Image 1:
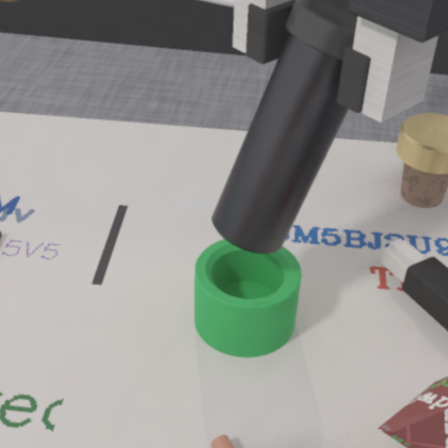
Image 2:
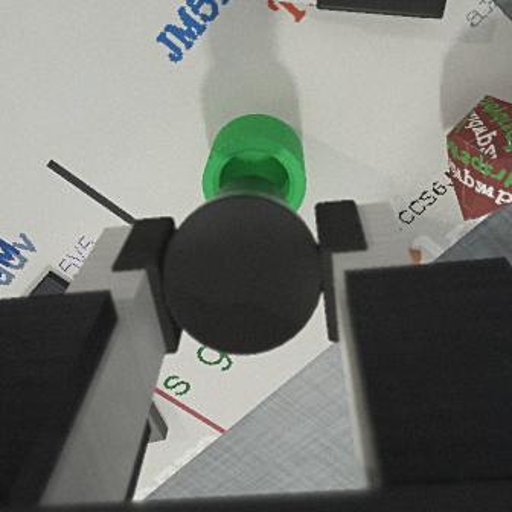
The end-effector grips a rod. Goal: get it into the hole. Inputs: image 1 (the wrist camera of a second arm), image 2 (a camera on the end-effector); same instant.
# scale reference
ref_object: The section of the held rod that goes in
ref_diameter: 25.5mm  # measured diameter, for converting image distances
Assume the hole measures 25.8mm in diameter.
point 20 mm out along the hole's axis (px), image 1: (251, 224)
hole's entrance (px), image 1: (248, 269)
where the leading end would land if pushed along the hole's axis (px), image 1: (243, 270)
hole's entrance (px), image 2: (254, 186)
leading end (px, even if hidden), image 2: (249, 213)
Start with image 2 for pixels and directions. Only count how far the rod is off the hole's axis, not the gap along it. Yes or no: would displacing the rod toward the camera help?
Yes
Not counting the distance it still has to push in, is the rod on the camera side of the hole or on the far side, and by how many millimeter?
On the far side, 2 mm.
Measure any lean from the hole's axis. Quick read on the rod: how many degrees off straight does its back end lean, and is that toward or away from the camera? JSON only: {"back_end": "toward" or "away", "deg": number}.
{"back_end": "toward", "deg": 22}
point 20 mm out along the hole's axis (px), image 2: (250, 215)
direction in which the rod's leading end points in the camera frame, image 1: [-0.35, 0.81, 0.47]
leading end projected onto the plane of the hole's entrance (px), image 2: (252, 190)
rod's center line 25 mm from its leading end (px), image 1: (274, 169)
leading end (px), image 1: (245, 234)
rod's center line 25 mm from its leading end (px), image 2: (248, 226)
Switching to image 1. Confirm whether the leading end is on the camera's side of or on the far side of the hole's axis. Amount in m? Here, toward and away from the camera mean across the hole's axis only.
0.001 m to the camera's side
